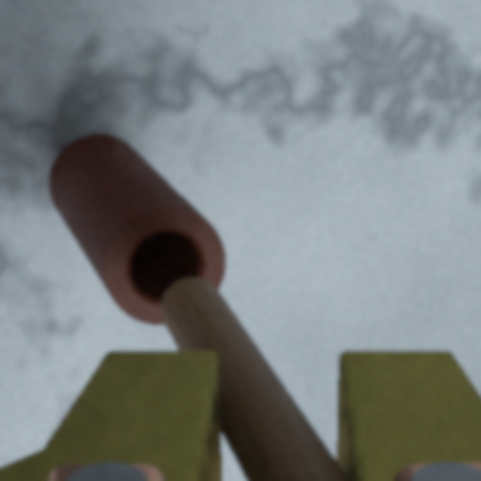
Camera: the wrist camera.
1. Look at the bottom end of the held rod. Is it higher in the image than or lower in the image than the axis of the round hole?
lower

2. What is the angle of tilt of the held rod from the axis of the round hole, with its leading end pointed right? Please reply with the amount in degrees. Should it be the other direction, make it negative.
3.4
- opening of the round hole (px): (166,267)
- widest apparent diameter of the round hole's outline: 72 px
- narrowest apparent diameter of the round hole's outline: 66 px
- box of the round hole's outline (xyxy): [131, 232, 201, 301]
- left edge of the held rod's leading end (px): (160,310)
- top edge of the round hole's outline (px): (165,232)
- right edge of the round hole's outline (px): (201,263)
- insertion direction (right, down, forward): [-0.33, -0.35, 0.88]
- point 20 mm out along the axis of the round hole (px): (221,335)
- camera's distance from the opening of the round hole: 12.4 cm
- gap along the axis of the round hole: 10 mm
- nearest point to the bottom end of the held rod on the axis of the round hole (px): (191,298)
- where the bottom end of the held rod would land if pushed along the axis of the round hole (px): (166,275)
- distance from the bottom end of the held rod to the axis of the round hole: 1 mm
